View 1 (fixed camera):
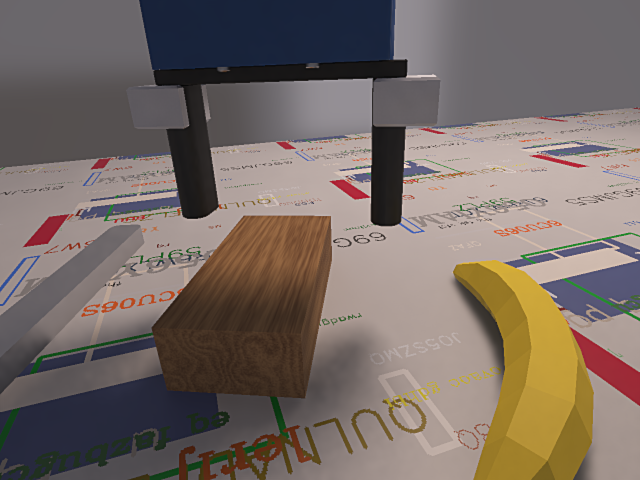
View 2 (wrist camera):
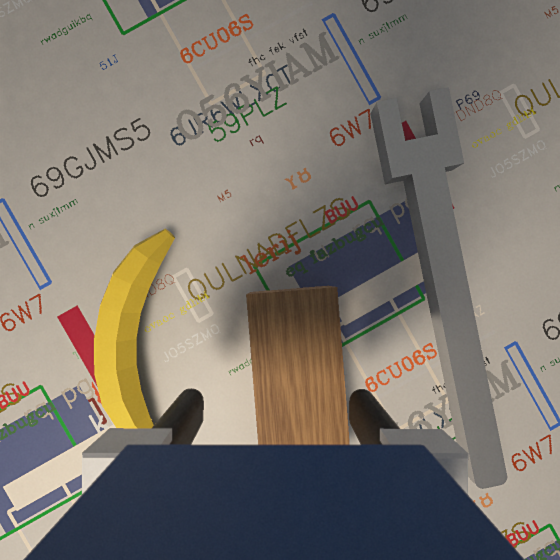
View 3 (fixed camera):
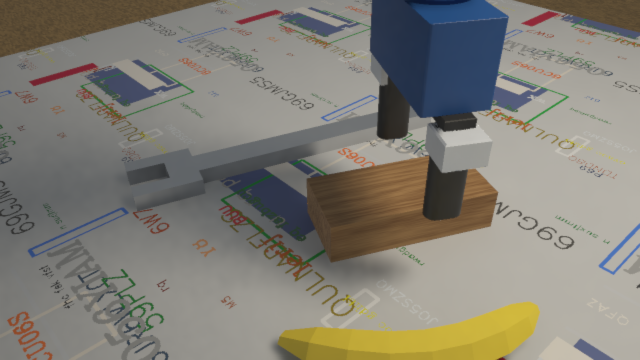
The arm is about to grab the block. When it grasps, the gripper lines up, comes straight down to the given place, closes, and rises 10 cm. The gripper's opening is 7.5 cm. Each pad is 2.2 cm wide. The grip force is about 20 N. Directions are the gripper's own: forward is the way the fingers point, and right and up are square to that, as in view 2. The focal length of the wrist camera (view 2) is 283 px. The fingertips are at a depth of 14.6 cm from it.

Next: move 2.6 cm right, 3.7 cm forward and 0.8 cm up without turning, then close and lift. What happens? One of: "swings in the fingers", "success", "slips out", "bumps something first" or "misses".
bumps something first

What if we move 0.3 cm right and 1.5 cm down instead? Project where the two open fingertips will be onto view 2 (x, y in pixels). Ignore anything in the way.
(209, 438) and (353, 438)

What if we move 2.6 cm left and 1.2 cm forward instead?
(163, 399) and (298, 399)

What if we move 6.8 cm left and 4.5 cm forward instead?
(120, 378) and (231, 378)

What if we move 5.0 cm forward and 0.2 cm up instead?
(223, 372) and (331, 373)

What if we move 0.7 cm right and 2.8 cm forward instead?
(226, 387) and (348, 388)

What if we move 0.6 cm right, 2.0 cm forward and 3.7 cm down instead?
(222, 455) and (349, 455)
